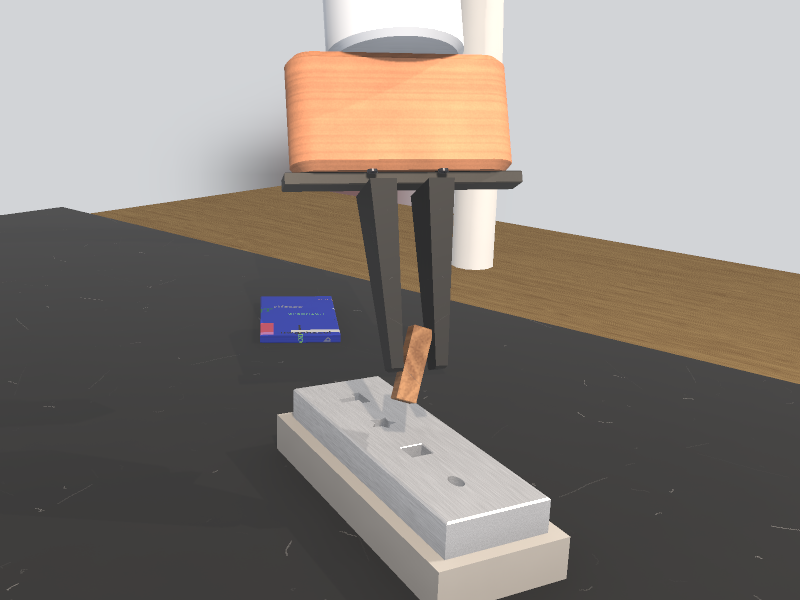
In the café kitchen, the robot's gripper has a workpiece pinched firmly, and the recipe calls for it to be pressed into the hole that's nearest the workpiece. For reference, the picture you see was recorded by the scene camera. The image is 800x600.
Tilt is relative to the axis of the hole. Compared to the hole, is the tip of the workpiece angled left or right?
Left.
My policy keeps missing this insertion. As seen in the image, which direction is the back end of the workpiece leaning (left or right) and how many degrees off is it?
Right, 11 degrees
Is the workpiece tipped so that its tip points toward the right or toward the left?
Its tip points toward the left.
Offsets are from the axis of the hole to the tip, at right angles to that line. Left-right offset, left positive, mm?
7.4 mm
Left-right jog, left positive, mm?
-7.4 mm
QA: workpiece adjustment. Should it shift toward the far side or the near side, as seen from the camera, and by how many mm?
Near side, 5.0 mm
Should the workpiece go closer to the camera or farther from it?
Closer
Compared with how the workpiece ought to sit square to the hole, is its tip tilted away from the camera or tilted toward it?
Toward it
